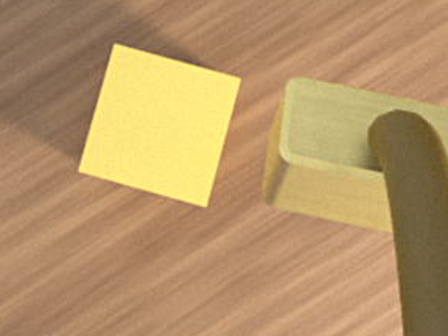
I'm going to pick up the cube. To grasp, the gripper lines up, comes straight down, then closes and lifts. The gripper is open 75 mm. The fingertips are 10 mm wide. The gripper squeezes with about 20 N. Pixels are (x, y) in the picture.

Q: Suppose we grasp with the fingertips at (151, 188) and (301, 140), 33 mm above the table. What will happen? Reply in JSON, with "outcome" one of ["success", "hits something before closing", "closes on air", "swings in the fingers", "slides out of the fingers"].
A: {"outcome": "hits something before closing"}
